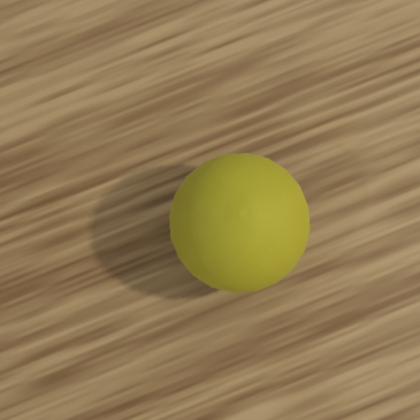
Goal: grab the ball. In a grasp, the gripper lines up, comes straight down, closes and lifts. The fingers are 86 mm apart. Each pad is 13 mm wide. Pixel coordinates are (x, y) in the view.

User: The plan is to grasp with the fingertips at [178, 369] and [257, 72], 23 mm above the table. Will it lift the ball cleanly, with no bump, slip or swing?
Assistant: Yes
